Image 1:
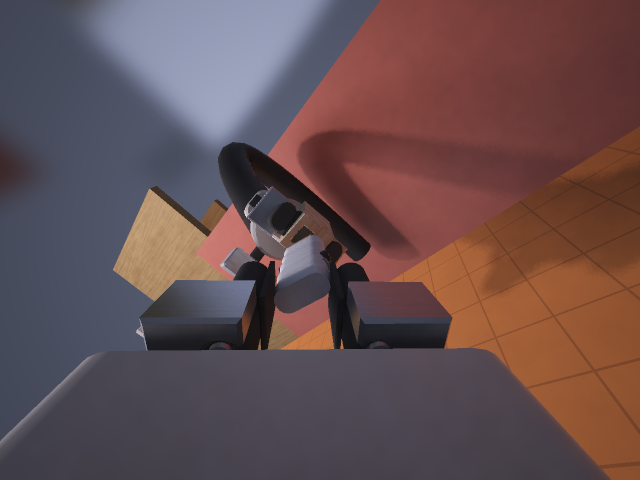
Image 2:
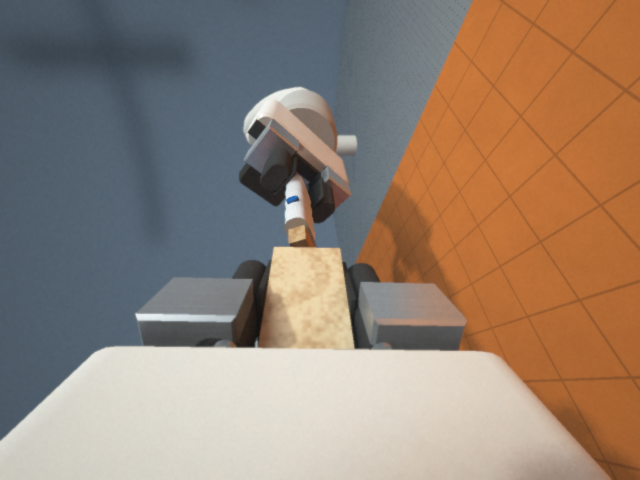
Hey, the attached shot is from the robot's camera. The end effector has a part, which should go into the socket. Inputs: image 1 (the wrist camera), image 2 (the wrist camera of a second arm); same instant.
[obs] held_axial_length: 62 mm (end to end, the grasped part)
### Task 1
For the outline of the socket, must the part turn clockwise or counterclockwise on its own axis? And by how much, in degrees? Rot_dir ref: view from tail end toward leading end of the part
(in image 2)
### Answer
counterclockwise, 20 degrees
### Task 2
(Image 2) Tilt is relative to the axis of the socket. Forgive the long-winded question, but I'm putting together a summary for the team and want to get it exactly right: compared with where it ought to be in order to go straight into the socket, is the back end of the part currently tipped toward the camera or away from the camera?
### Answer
Away
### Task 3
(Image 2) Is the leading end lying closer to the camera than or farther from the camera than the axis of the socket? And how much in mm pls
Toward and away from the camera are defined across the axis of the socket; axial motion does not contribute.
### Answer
0 mm
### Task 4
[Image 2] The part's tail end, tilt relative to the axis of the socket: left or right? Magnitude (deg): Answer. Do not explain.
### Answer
left, 3 degrees
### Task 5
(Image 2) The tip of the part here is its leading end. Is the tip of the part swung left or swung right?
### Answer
It's swung right.
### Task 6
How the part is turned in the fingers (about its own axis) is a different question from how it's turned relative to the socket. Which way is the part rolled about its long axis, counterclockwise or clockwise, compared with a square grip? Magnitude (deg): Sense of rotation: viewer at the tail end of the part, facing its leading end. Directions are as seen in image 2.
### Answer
counterclockwise, 31 degrees
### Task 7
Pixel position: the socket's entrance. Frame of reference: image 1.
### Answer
(302, 237)
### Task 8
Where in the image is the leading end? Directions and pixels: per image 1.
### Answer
(304, 245)
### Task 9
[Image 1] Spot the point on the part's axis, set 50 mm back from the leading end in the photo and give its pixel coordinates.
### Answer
(302, 280)
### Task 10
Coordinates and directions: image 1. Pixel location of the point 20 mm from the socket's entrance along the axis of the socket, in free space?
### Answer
(301, 248)
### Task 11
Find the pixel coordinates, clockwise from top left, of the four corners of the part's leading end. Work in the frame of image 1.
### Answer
(292, 244), (310, 234), (316, 245), (298, 255)
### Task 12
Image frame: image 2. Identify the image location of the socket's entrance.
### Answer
(297, 269)
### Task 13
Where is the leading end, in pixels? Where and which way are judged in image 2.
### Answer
(301, 251)
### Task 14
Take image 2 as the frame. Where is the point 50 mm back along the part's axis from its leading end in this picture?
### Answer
(298, 198)
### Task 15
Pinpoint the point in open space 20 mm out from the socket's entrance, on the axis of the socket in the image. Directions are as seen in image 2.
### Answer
(298, 238)
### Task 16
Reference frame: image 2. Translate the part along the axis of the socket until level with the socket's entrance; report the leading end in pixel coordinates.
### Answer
(301, 269)
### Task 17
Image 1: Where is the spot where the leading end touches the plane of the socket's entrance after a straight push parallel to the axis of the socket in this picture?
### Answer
(304, 238)
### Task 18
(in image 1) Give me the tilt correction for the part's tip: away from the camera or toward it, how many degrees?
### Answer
Toward the camera, 4°
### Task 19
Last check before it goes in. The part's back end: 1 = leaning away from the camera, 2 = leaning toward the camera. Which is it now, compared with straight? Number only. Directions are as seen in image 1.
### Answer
2
